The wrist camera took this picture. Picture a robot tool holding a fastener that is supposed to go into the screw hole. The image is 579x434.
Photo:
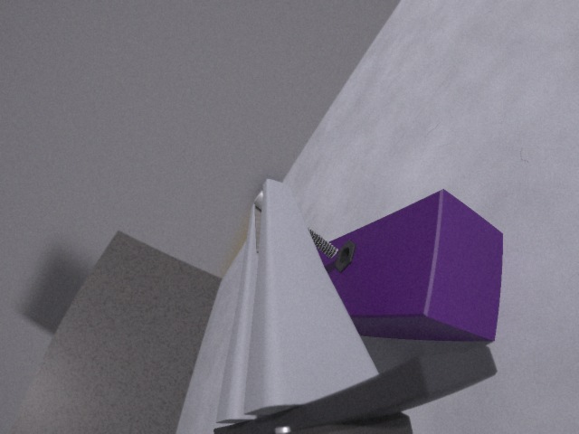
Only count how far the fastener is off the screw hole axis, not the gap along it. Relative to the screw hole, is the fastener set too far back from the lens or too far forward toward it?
Too far back from the lens, 2.1 mm.

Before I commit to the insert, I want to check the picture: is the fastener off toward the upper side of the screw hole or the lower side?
It's off toward the lower side in the picture.

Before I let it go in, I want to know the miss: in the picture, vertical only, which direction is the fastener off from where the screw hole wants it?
Down

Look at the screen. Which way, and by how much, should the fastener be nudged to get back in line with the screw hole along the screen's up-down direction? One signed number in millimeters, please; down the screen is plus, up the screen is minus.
-1.3 mm

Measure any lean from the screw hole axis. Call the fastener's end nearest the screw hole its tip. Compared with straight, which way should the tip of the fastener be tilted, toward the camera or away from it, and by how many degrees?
Away from the camera, 14°

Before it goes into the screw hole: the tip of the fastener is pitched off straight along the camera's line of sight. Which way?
Toward the lens

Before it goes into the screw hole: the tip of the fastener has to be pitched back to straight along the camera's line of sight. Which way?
Away from the lens

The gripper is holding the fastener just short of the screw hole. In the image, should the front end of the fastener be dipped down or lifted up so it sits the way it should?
up

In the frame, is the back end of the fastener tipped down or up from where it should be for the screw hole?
up

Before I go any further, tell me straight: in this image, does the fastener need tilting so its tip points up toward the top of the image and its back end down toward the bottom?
Yes
